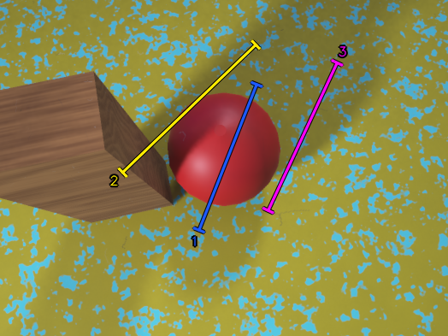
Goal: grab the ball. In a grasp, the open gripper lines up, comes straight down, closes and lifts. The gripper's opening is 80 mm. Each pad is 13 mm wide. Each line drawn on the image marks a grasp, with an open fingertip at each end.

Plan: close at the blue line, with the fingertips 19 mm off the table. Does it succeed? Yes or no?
Yes
